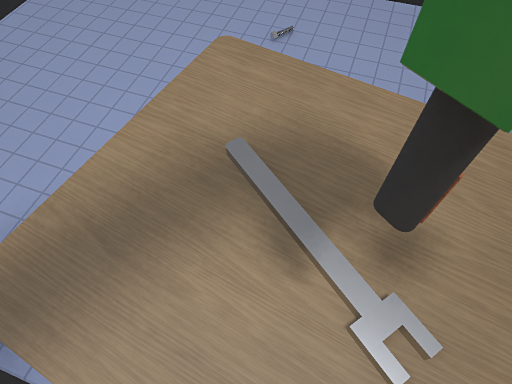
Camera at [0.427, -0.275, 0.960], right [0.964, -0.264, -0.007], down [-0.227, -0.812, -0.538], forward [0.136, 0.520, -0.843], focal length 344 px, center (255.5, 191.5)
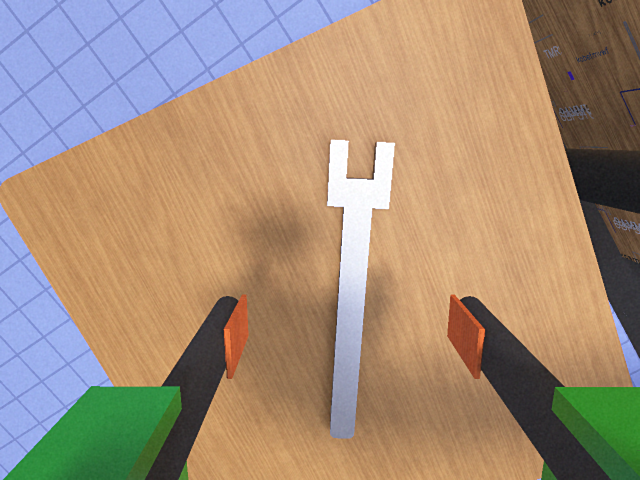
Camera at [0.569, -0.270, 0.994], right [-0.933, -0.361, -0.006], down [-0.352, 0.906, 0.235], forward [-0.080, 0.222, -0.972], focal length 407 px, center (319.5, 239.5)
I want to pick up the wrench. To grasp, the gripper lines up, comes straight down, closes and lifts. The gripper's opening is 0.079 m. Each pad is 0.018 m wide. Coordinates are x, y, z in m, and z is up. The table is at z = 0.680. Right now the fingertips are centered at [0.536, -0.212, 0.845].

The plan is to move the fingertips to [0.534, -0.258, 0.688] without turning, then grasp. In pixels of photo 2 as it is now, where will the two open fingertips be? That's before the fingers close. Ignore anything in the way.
[307, 174] and [413, 174]

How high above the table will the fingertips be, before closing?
0.008 m

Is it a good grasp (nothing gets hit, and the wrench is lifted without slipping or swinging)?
No.

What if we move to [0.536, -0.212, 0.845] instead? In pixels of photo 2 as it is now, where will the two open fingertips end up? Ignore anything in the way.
[248, 314] and [449, 314]

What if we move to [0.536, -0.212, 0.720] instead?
[280, 240] and [393, 240]

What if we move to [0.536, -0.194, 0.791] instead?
[255, 301] and [404, 301]

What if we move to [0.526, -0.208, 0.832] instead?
[272, 317] and [456, 317]

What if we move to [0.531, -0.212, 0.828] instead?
[263, 302] and [445, 302]

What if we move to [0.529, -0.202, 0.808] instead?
[268, 305] and [430, 305]

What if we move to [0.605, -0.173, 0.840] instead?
[61, 333] and [251, 334]
